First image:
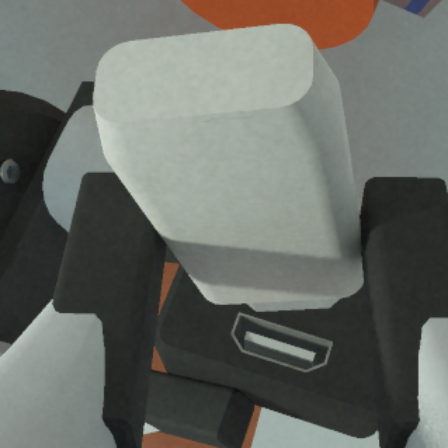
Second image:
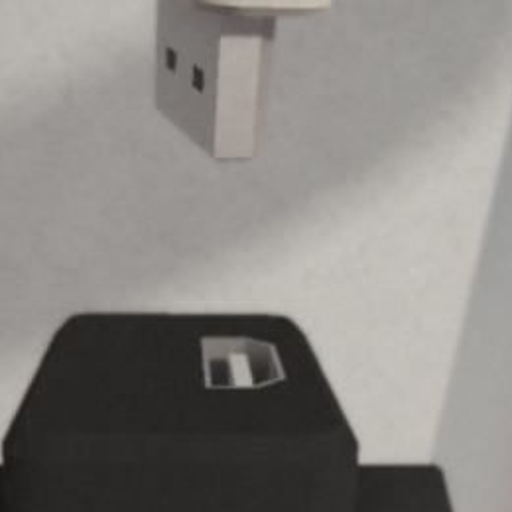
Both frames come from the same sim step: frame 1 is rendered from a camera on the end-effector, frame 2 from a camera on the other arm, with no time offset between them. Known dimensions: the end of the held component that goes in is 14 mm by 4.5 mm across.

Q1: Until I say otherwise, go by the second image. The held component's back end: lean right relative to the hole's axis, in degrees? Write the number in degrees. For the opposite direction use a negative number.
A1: 3
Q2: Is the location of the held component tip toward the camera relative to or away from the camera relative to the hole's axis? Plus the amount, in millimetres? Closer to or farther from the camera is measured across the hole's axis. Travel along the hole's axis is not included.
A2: 0.6 mm away
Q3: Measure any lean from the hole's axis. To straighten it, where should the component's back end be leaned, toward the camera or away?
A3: It should be leaned away from the camera.
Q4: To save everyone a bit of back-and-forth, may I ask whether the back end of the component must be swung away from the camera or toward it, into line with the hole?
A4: Away
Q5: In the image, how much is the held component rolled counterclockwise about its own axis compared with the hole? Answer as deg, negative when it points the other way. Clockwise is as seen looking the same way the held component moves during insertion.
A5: 18
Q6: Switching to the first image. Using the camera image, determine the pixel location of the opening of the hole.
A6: (279, 344)
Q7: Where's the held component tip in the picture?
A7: (293, 294)
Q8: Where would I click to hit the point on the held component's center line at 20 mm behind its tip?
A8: (265, 228)
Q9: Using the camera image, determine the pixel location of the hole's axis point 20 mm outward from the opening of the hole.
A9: (283, 299)
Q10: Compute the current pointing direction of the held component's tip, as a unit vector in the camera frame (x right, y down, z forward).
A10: [0.17, 0.38, 0.91]
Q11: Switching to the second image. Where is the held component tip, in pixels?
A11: (211, 134)
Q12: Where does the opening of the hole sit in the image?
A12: (241, 361)
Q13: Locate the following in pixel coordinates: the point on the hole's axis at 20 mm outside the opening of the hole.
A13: (247, 76)
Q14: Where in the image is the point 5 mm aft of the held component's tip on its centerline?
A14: (215, 57)
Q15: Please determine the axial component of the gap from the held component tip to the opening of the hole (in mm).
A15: 16.3
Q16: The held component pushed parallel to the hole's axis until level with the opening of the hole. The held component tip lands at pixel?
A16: (210, 358)
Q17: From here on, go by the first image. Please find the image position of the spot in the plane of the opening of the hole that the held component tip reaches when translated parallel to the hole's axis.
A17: (288, 331)
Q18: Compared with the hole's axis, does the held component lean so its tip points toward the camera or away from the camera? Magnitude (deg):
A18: 0°
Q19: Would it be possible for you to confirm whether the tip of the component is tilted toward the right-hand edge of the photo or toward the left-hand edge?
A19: It is tilted toward the right-hand edge.
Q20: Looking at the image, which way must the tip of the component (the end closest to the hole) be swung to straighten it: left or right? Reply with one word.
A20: left
